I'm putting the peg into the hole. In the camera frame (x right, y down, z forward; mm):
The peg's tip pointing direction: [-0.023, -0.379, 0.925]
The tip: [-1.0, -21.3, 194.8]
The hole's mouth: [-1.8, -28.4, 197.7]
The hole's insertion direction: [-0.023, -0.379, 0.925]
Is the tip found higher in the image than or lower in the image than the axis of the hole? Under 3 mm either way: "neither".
lower
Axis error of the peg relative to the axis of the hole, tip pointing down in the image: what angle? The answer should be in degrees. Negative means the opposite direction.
0
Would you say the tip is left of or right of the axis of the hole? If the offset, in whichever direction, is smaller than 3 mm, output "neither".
neither
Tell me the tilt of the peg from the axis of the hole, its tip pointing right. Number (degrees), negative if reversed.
0
